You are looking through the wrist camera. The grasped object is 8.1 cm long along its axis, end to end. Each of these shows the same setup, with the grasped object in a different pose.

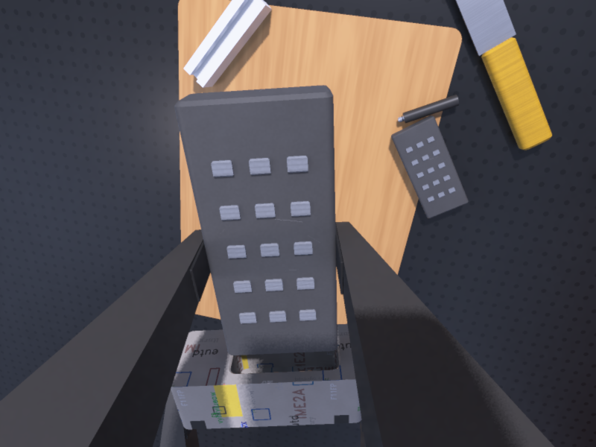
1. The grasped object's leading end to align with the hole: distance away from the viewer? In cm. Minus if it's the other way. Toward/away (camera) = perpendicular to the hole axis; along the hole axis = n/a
0.0
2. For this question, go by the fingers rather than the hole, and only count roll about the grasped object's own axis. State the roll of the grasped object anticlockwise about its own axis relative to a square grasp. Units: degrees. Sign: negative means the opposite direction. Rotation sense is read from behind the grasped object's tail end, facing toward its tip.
0.0
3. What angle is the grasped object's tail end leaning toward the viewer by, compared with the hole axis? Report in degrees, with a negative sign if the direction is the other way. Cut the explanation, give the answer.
0.0
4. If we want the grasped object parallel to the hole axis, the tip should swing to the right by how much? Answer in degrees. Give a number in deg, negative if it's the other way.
0.0
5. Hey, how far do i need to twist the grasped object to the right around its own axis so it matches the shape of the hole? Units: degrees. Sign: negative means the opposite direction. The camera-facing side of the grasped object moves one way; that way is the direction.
0.0
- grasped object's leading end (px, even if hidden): (283, 339)
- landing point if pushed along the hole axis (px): (285, 353)

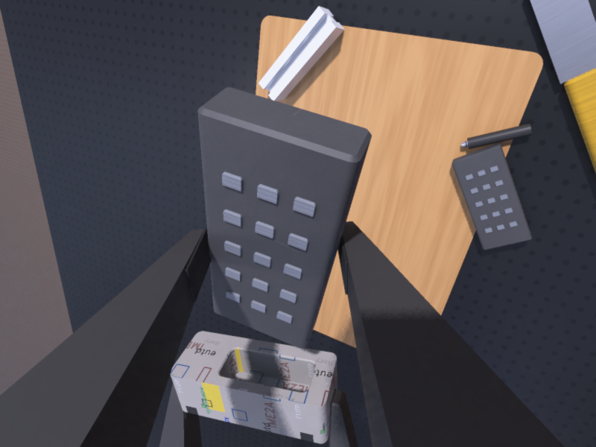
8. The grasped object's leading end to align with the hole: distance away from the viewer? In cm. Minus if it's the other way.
-0.1
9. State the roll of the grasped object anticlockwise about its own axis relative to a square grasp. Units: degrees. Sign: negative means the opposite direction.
-21.9
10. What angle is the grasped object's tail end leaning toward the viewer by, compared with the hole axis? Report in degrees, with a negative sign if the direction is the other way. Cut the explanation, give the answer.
18.5
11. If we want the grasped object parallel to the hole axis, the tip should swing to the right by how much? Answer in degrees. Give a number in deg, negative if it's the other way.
7.3
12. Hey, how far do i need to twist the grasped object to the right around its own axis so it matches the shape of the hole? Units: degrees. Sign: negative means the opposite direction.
4.7
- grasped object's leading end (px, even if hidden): (265, 316)
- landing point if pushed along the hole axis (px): (272, 366)
